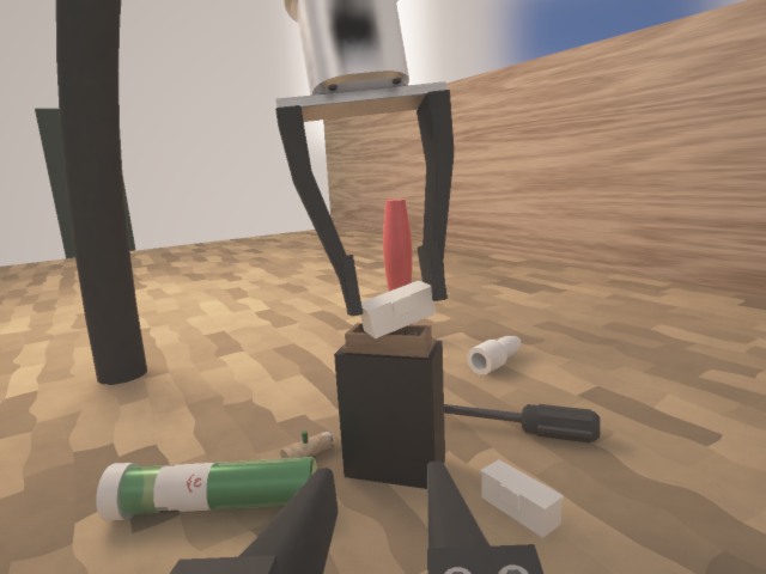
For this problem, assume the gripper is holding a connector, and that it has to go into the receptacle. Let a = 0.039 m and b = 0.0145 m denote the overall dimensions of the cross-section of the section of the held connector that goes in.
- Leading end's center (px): (400, 322)
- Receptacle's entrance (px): (388, 329)
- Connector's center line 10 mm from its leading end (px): (396, 306)
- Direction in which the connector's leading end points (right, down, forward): [0.21, 0.92, 0.33]
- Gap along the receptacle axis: 0.39 cm
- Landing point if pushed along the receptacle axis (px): (400, 329)
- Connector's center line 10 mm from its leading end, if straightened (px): (399, 305)

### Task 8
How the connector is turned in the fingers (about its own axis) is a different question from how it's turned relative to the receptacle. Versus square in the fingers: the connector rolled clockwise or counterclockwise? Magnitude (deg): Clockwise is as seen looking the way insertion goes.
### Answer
14° counterclockwise

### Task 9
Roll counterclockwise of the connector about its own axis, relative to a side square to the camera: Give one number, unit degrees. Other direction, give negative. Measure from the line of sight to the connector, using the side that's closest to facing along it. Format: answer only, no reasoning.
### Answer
+24

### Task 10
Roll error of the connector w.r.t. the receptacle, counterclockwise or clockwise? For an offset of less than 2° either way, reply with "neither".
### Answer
Counterclockwise

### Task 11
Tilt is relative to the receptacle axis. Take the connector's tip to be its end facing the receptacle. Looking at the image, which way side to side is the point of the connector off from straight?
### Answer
Right

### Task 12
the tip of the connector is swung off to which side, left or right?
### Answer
right

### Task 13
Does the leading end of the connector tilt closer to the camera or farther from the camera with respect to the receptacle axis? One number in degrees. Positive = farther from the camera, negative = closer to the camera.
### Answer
+6
